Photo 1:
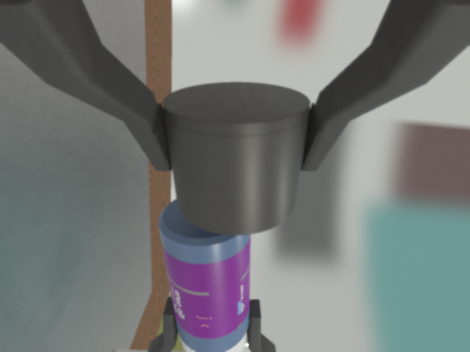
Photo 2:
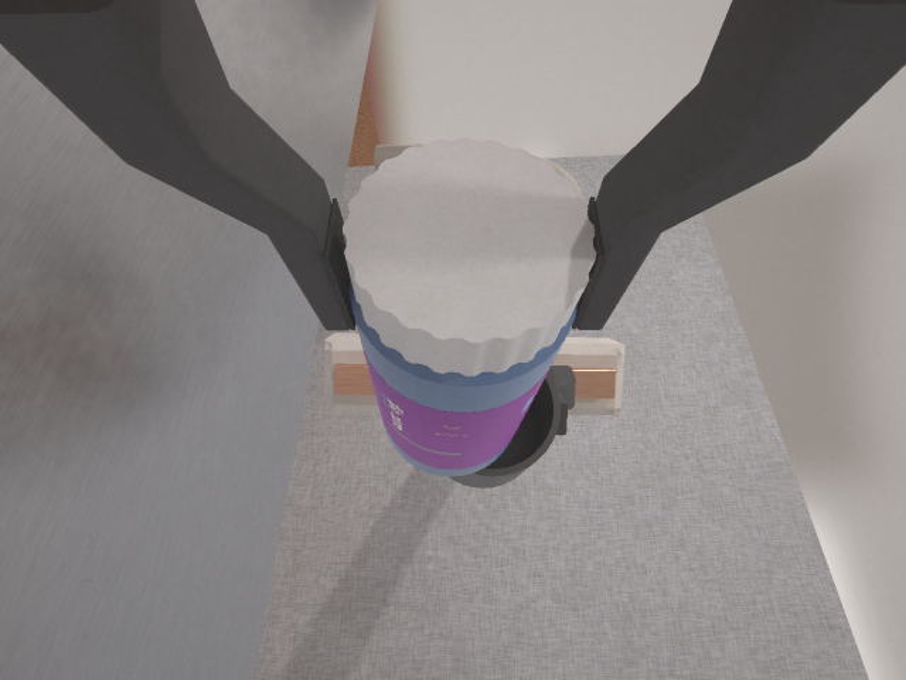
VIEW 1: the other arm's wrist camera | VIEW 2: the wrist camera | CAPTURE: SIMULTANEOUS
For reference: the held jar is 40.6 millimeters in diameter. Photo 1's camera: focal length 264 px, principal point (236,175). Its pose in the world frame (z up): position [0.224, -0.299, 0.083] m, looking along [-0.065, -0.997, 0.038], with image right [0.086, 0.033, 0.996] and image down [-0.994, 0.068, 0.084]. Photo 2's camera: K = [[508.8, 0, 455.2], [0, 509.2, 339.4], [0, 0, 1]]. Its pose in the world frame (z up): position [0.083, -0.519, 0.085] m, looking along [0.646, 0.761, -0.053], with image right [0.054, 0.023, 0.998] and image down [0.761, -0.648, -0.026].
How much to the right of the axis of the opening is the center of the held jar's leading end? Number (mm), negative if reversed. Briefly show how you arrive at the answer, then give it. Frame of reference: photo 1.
Leading end at (205,210), opening at (236,193)
Gap along the axis ≈ 13.3 mm
Pushed straight in, it lands at (203,185)
Its miss has a component of 32.9 px to the left
Scale that way ≈ 2.46 px/mm
Offset = 32.9 / 2.46 = 13.4 mm
Answer: -13.4

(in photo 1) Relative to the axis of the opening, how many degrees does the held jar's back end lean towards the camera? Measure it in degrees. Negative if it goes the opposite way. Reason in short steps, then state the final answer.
Leading end at (205,210)
50 mm back along its center line: (211,289)
If it were straight, that would be at (210,282)
The difference has a component of 6.6 px nearer to the camera
At about 1.64 px/mm, that's 6.6 / 1.64 = 4.0 mm
Its back end leans asin(4.0 / 50) = 5° that way, so its leading end points further from the camera
Answer: 5

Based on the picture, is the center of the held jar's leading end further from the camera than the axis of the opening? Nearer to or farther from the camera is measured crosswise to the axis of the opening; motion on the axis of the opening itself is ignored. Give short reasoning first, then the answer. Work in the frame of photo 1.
Photo 1: leading end at (205,210), opening at (236,193)
Photo 2: leading end at (450,410), opening at (490,404)
Let g be the gap along the axis, d the offset away from photo 1's camera, and s the offset to the right in photo 1
s ≈ -13.4 mm
In photo 1 it looks 7.7 mm out along the axis: 0.81 g - 0.58 d - 0.05 s = 7.7
In photo 2 it looks -6.2 mm out along the axis: 0.27 g - 0.92 d + 0.28 s = -6.2
Solving: g = 13.4 mm, d = 6.6 mm
Answer: yes

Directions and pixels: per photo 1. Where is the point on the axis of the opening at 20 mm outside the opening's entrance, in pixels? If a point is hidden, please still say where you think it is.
(236,230)

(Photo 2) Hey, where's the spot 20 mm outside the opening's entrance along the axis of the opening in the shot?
(497,387)

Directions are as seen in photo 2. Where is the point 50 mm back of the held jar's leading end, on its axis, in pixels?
(458,336)

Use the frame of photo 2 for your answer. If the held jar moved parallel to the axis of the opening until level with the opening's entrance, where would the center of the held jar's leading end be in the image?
(449,420)

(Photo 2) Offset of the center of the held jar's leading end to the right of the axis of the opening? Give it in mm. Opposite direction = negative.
-13.9

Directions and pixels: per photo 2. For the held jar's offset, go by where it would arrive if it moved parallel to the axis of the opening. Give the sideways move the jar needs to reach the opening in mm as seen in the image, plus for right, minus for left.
+13.9 mm

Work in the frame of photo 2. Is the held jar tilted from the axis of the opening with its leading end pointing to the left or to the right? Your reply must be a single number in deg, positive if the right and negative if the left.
-1

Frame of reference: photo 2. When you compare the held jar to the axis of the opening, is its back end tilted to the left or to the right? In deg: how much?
right, 1°
